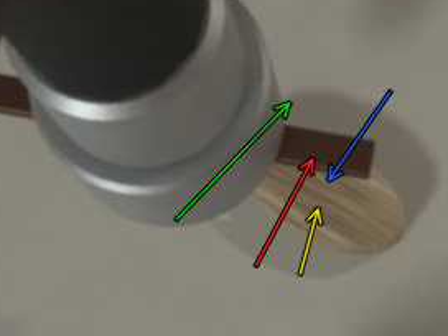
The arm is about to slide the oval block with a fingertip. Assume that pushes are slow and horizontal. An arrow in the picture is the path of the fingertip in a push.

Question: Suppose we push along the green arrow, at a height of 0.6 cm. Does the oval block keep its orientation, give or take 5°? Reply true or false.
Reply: false
